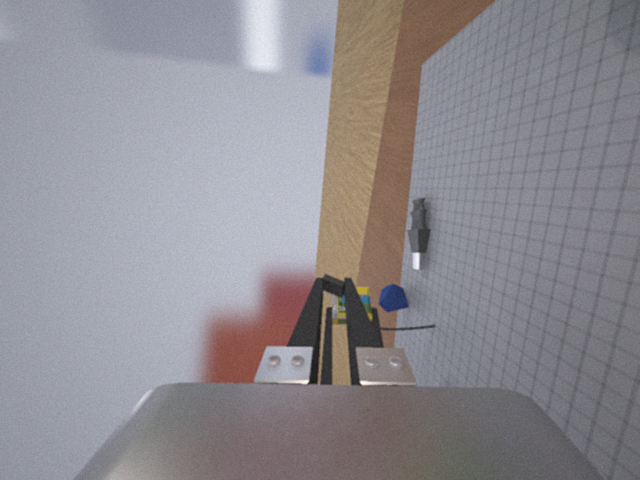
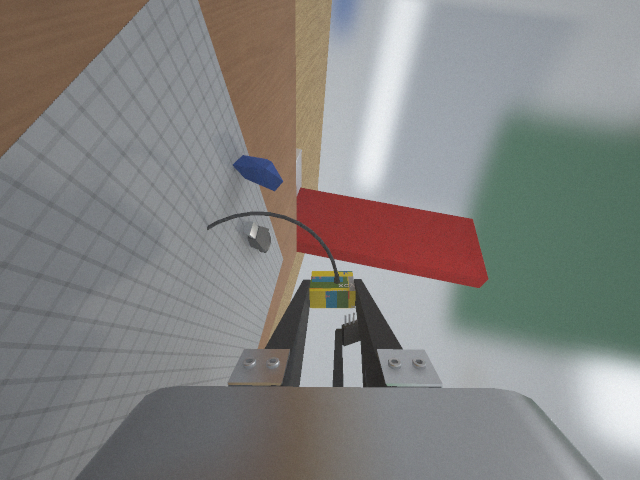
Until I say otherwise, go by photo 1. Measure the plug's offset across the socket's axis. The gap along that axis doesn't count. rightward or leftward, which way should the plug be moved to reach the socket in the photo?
rightward

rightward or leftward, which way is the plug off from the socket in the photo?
leftward

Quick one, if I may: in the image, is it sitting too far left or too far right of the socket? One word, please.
left

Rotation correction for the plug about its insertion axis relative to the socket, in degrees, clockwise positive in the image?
-24

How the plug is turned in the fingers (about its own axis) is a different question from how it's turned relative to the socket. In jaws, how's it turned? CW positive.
+24°
